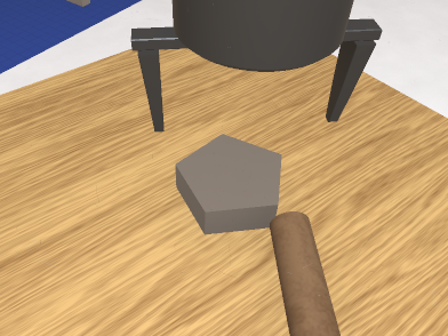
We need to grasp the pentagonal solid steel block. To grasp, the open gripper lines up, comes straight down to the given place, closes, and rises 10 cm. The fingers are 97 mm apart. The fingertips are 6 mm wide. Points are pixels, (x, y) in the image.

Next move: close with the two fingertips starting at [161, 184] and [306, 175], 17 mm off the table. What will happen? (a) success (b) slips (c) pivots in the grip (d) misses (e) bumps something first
a
